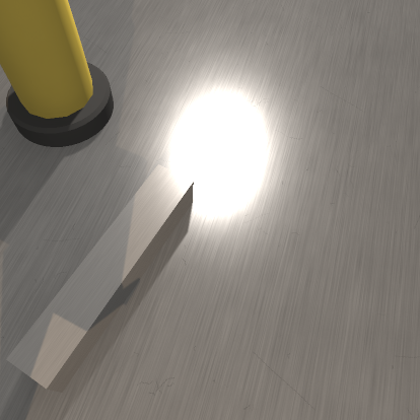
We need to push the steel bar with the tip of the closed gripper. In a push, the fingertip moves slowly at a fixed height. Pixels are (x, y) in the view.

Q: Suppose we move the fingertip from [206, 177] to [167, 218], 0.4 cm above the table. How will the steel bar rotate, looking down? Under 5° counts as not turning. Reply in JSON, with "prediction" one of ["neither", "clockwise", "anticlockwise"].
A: {"prediction": "neither"}
